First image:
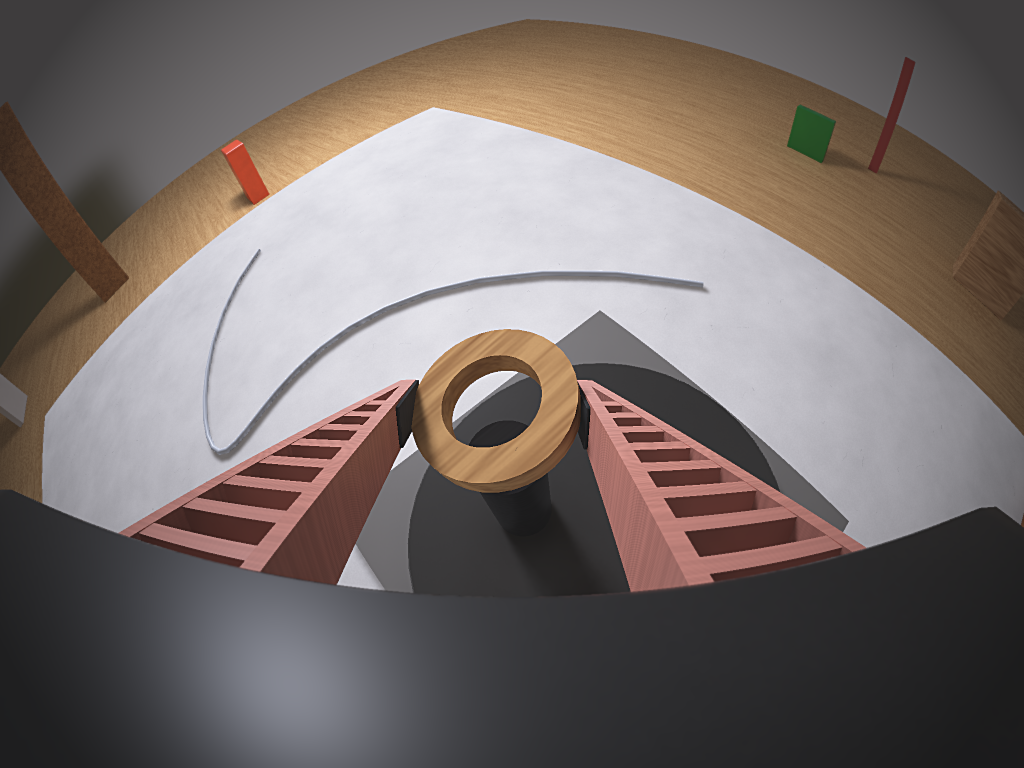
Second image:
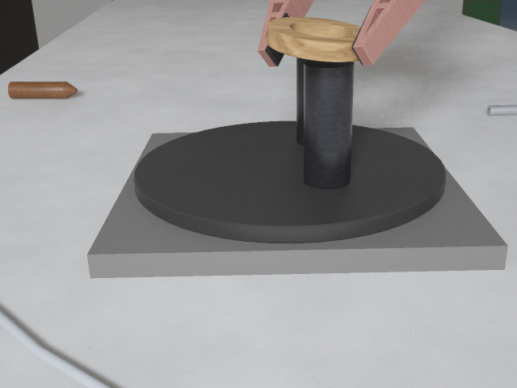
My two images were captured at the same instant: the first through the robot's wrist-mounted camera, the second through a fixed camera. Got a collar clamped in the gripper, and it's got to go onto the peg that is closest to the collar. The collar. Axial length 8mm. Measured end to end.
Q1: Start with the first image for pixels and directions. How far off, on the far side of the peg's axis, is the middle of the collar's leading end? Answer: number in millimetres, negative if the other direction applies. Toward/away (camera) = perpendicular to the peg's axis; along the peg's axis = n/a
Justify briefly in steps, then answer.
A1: The first image: bottom at (498,412), peg at (505,456)
The second image: bottom at (318,47), peg at (328,63)
Let g be the gap along the axis, d the offset away from the first image's camera, and s the offset to the right in the first image
s ≈ 2.2 mm
In the first image it looks 12.6 mm out along the axis: 0.4 g + 0.92 d - 0.02 s = 12.6
In the second image it looks 7.3 mm out along the axis: 0.98 g - 0.18 d + 0.05 s = 7.3
Solving: g = 9.1 mm, d = 9.8 mm
=> 9.8
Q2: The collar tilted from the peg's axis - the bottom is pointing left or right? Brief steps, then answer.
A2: Bottom at (498,412)
10 mm back along its center line: (488,396)
If it were straight, that would be at (493,395)
The difference has a component of 5.1 px left
At about 3.65 px/mm, that's 5.1 / 3.65 = 1.4 mm
Its back end leans asin(1.4 / 10) = 8° that way, so its bottom points right
=> Right
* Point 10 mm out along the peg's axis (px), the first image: (500,442)
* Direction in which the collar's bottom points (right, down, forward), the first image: [0.25, 0.51, 0.83]
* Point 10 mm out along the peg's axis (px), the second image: (329,42)
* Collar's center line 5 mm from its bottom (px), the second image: (320,36)
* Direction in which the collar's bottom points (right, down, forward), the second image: [-0.09, 0.88, 0.46]
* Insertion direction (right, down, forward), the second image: [0.02, 0.93, 0.38]
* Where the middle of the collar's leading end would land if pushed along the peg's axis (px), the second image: (318,66)
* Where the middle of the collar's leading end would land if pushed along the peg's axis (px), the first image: (502,426)
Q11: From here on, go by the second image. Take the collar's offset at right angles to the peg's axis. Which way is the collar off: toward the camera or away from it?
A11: Toward the camera, 8.7 mm.
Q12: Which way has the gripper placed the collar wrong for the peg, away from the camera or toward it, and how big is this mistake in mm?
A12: Toward the camera, 8.7 mm.
